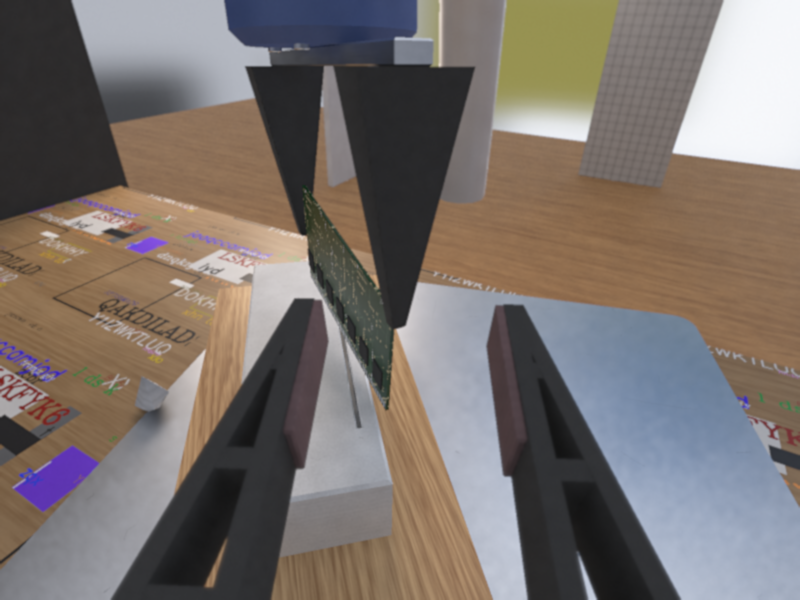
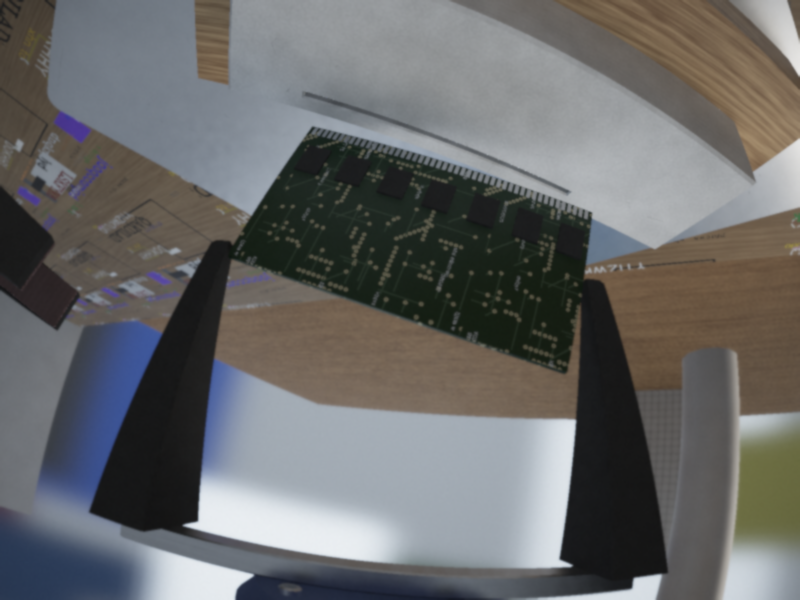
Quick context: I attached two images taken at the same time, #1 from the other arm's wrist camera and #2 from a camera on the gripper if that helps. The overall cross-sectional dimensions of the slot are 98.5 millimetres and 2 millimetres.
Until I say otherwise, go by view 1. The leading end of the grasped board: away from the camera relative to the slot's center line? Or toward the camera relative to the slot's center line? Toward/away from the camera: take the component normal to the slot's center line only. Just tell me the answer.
away

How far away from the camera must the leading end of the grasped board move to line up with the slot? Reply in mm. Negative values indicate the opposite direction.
-3

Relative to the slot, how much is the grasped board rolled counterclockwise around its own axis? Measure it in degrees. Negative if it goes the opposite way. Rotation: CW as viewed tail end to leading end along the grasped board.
15

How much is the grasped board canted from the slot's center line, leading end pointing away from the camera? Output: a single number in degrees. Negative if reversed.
9

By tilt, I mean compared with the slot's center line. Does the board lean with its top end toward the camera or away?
toward
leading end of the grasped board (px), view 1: [344, 333]
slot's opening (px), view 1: [345, 352]
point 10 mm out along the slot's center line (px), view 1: [344, 336]
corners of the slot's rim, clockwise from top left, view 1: [334, 302], [337, 301], [361, 422], [356, 423]
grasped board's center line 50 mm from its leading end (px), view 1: [341, 250]
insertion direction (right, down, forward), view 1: [-0.02, 0.84, 0.54]
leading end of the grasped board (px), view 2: [449, 164]
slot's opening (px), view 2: [444, 141]
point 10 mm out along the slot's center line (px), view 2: [440, 162]
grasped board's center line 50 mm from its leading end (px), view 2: [397, 292]
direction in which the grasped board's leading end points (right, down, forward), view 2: [0.33, -0.84, 0.42]
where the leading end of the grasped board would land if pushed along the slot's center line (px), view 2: [453, 144]
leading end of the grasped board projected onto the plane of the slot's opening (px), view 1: [345, 348]

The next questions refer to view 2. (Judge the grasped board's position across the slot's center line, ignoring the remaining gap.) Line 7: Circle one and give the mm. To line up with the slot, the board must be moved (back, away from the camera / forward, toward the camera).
Forward, toward the camera, 1 mm

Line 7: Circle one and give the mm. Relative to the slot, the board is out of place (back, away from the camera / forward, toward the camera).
Back, away from the camera, 1 mm
